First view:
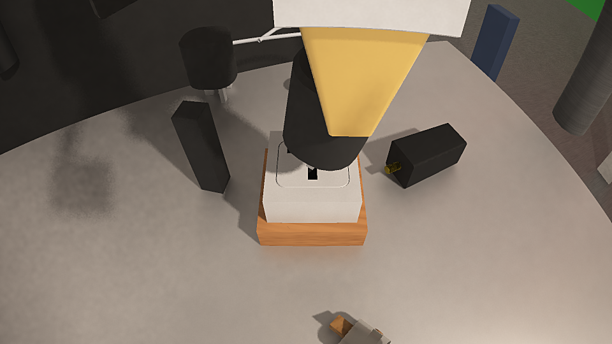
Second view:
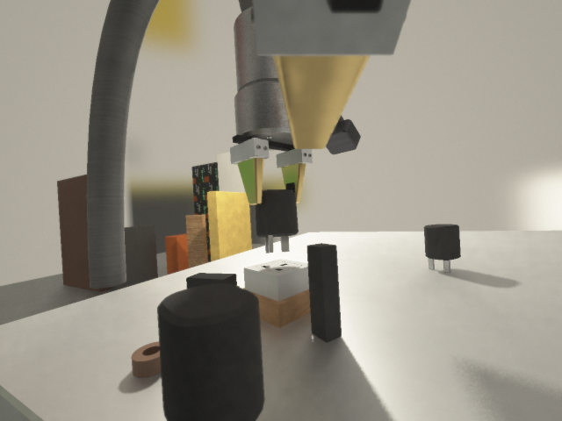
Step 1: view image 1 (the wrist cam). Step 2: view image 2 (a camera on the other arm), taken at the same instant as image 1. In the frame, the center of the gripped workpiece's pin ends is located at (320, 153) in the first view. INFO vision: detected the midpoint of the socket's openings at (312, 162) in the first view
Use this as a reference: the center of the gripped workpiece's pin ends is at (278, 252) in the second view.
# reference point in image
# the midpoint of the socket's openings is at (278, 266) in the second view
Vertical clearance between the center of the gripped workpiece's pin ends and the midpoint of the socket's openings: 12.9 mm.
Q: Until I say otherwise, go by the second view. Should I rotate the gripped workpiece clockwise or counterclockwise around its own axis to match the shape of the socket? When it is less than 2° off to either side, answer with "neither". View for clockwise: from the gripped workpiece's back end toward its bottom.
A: counterclockwise

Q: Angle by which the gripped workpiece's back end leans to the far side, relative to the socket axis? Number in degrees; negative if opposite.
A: +11.4

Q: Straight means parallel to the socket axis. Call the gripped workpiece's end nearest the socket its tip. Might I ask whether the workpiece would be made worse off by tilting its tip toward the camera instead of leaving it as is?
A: Yes

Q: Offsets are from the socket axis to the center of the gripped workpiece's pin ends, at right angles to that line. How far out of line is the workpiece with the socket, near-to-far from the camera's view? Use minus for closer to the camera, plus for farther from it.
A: +6 mm

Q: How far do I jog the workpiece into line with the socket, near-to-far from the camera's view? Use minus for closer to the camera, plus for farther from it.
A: -6 mm
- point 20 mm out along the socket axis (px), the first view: (312, 137)
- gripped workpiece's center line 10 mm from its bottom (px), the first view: (323, 142)
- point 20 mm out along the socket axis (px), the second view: (277, 246)
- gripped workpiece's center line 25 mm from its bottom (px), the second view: (277, 228)
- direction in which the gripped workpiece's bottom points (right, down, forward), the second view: [0.06, 0.98, -0.19]
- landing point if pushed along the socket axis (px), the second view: (279, 264)
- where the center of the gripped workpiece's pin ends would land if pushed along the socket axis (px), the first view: (319, 168)

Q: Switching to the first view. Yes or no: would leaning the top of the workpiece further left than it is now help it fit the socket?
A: yes

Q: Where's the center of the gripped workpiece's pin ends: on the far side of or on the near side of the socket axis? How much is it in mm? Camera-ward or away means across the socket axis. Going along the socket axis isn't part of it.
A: 4 mm to the near side
